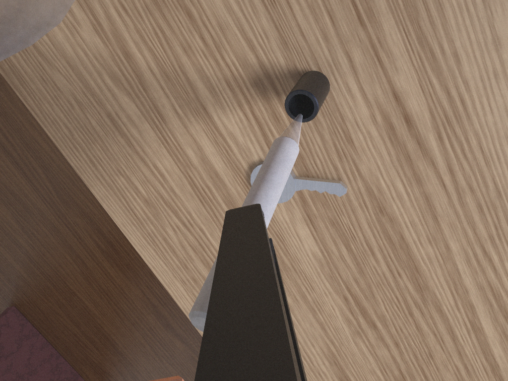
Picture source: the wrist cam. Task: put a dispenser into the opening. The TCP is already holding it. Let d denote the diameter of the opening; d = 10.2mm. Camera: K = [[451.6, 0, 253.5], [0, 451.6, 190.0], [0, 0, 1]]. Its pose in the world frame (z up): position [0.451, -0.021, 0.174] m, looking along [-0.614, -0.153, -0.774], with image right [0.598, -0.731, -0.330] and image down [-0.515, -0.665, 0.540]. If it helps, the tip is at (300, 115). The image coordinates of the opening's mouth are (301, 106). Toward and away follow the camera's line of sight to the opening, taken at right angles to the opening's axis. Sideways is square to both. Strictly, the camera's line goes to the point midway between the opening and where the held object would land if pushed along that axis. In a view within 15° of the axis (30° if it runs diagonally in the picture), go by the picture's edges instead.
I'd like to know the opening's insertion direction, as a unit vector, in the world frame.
[0.00, 0.00, -1.00]

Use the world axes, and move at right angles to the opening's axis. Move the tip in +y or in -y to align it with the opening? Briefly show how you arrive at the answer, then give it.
Move right ≈ -1.5 mm, along [0.24, -0.97, 0.00]
Move away from the camera ≈ -2.2 mm, along [-0.97, -0.24, 0.00]
y: -1.5 × -0.97 + -2.2 × -0.24 = 2.0 mm
Answer: +y

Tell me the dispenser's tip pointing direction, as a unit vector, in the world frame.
[0.14, 0.11, -0.98]

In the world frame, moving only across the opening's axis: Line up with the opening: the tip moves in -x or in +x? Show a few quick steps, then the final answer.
Move right ≈ -1.5 mm, along [0.24, -0.97, 0.00]
Move away from the camera ≈ -2.2 mm, along [-0.97, -0.24, 0.00]
x: -1.5 × 0.24 + -2.2 × -0.97 = 1.8 mm
Answer: +x

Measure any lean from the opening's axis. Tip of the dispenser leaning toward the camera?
Yes

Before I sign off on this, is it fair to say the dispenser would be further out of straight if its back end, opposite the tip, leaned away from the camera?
Yes

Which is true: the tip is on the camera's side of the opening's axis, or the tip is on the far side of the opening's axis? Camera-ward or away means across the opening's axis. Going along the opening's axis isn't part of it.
Far side

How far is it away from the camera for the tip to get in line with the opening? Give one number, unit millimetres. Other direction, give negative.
-2.2
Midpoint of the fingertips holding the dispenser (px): (251, 229)
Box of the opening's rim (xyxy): [288, 94, 314, 119]
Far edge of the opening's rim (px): (295, 116)
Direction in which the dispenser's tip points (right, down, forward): [0.33, -0.68, 0.66]
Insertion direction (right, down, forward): [0.33, -0.54, 0.77]
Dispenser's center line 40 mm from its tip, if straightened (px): (268, 168)
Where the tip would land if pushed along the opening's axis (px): (301, 113)
